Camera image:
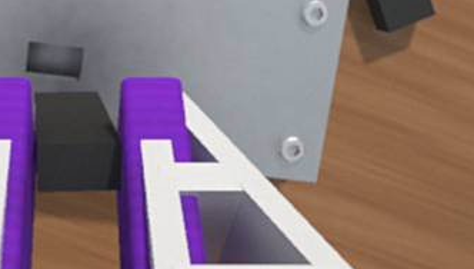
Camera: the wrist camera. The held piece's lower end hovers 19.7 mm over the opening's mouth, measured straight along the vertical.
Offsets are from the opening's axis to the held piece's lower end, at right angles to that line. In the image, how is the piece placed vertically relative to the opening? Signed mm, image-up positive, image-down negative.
-3.6 mm

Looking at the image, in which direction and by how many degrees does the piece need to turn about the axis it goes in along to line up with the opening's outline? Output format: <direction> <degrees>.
clockwise 6.9

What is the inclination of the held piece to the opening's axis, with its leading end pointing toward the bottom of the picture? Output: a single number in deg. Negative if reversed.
-0.4

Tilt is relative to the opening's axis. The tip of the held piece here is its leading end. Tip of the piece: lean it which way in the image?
Right

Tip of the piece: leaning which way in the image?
Left

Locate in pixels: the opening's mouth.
x=54, y=61

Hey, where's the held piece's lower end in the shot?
x=65, y=109

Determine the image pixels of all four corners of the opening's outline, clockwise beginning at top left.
x=28, y=41, x=84, y=47, x=80, y=81, x=24, y=75

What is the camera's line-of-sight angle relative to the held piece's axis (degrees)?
14.1°

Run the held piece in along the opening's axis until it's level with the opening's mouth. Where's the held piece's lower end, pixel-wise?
x=65, y=82

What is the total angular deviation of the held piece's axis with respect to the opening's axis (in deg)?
3.3°
